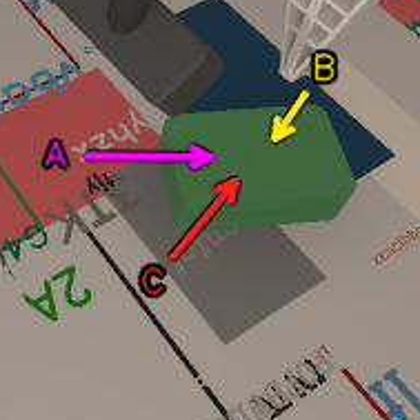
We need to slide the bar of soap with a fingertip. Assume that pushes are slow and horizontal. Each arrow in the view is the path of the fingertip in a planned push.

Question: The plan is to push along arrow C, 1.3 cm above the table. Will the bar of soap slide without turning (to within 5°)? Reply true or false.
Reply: false
